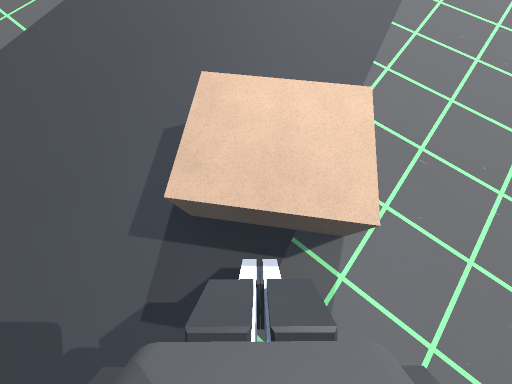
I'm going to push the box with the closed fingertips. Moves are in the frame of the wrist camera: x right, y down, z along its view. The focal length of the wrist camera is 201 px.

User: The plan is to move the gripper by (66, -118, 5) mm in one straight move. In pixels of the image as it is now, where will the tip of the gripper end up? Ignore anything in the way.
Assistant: (369, 77)

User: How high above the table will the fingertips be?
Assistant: 45 mm

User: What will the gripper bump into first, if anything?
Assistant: The box

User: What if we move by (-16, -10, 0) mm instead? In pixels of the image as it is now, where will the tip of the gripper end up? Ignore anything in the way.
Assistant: (232, 258)
